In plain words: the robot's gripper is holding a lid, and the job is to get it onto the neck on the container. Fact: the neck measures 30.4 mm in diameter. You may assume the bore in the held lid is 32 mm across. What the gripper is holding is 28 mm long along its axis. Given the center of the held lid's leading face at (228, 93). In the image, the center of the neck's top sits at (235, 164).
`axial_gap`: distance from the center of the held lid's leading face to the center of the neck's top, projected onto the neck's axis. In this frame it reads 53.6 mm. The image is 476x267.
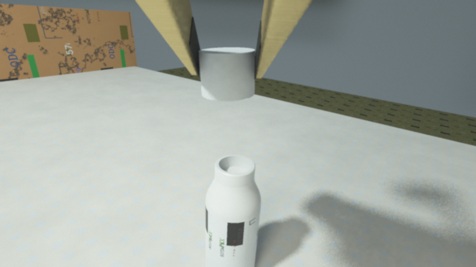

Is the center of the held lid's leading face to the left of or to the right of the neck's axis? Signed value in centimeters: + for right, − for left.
-0.71

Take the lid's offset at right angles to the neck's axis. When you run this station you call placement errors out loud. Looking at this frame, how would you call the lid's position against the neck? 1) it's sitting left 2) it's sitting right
1
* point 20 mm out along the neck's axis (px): (236, 140)
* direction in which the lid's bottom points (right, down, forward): [0.02, 0.91, 0.41]

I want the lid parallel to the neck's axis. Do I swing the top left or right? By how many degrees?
4° right

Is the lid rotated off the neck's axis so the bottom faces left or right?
right
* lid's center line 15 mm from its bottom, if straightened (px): (229, 71)

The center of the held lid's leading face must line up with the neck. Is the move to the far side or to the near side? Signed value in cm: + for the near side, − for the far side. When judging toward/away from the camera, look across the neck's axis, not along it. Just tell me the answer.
+0.11
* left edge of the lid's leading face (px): (202, 94)
